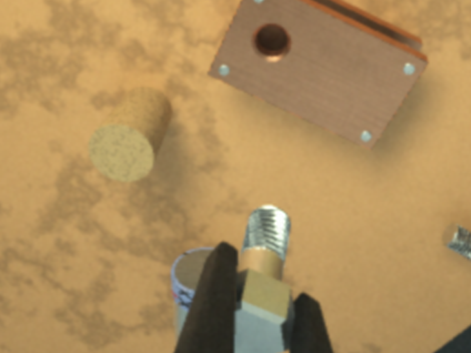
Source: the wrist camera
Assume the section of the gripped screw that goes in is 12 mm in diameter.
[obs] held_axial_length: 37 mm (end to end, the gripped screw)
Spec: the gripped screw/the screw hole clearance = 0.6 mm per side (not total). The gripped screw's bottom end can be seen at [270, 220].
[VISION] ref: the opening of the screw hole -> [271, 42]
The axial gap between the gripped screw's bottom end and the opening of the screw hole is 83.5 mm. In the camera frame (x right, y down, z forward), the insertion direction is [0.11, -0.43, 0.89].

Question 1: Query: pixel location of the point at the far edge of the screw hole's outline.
[268, 57]

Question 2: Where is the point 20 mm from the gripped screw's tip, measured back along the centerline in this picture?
[258, 277]

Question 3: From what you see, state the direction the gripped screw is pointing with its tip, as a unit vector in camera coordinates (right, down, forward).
[0.15, -0.54, 0.83]

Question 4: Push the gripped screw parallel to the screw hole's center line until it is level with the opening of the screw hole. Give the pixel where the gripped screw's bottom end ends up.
[291, 89]

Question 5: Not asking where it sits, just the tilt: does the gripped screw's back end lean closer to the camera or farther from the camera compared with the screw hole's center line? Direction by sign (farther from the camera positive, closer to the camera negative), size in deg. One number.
7

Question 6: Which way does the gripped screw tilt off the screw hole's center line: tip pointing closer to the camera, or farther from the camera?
closer

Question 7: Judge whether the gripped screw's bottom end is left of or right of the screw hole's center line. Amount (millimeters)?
11.5 mm right

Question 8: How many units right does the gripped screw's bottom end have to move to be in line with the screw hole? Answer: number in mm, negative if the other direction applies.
-11.5

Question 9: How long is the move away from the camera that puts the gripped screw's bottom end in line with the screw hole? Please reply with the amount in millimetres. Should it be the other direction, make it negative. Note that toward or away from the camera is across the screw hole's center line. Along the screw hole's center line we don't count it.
-17.9

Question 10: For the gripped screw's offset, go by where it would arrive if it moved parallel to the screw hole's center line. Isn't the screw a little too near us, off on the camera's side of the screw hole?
No
